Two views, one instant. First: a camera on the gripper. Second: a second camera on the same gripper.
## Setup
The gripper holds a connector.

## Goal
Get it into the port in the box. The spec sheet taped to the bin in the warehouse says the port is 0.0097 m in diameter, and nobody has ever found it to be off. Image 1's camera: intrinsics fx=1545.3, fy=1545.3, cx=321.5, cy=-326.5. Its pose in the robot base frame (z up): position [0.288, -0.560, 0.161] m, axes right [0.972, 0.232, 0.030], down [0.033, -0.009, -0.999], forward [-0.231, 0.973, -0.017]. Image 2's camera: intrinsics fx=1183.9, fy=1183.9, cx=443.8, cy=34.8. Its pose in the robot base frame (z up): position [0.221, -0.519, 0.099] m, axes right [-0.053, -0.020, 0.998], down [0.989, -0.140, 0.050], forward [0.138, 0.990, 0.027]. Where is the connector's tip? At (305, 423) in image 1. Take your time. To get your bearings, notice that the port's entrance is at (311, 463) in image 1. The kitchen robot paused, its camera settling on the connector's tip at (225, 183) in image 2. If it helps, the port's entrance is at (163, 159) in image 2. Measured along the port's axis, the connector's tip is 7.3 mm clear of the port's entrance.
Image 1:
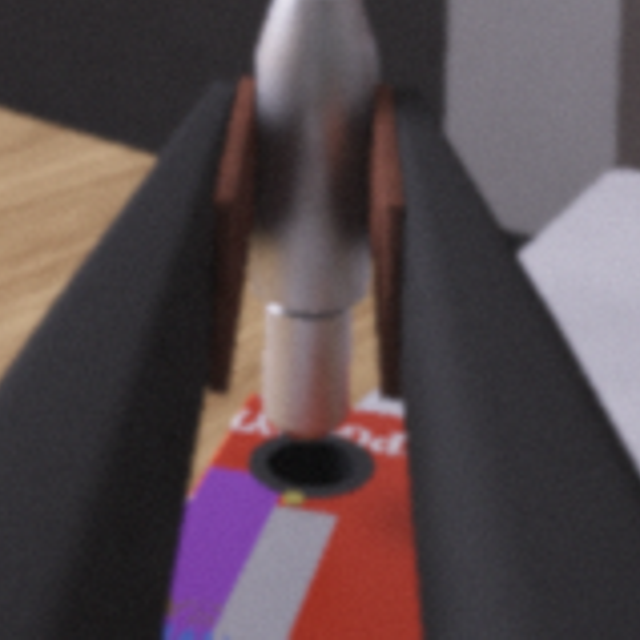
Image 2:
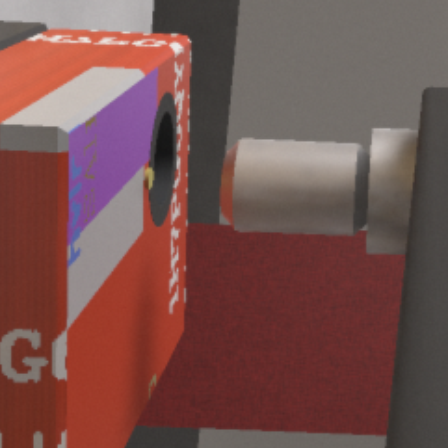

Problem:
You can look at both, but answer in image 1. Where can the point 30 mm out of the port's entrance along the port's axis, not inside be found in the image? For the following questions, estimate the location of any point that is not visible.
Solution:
(319, 183)
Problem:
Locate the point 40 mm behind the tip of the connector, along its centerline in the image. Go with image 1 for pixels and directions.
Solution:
(317, 34)
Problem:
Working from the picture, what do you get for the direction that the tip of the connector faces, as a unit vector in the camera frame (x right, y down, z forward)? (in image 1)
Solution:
[-0.03, 1.00, 0.01]
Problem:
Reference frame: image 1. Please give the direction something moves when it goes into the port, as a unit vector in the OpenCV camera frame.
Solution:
[-0.03, 1.00, 0.02]
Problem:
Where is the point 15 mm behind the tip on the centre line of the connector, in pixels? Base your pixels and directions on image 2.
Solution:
(380, 190)
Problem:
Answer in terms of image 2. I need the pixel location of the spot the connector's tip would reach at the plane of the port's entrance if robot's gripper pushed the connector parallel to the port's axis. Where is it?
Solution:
(150, 180)
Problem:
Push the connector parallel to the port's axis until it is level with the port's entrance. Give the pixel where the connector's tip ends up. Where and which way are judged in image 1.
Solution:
(303, 493)
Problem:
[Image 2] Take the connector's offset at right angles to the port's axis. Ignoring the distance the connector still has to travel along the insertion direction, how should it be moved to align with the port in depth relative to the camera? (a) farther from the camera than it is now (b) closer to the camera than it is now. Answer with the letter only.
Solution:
a
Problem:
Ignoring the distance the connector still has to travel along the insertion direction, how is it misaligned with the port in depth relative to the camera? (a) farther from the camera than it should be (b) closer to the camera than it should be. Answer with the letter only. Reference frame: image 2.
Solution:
b
